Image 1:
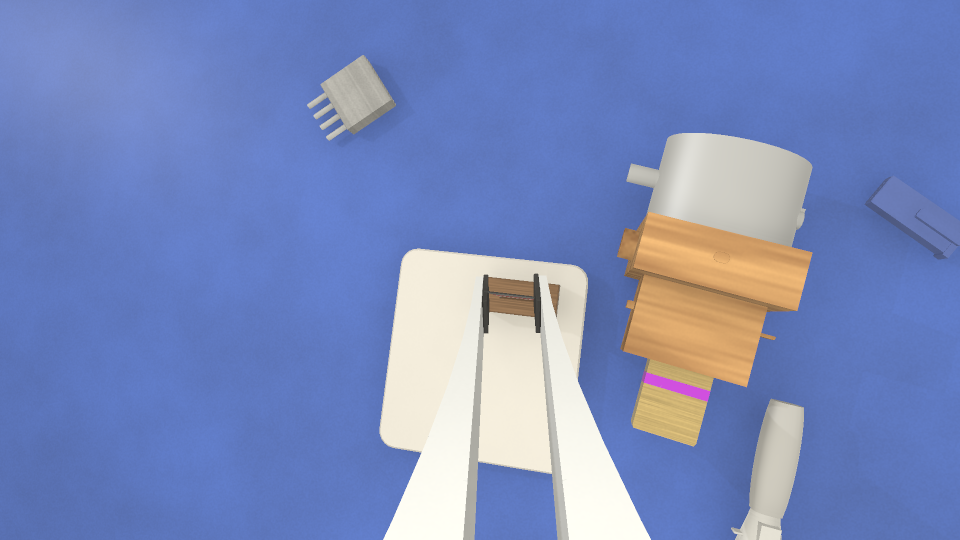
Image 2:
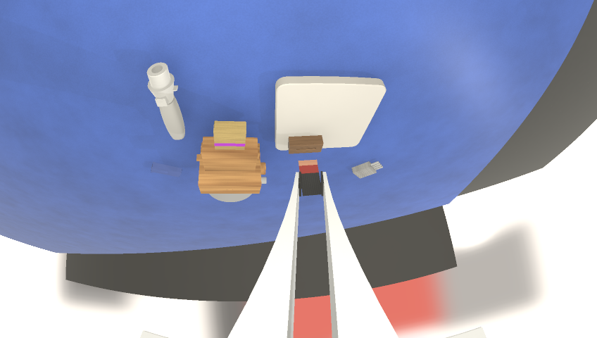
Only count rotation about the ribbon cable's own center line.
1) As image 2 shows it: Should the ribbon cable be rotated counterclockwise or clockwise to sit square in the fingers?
Counterclockwise

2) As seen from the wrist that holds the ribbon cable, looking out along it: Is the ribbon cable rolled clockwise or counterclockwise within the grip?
Clockwise
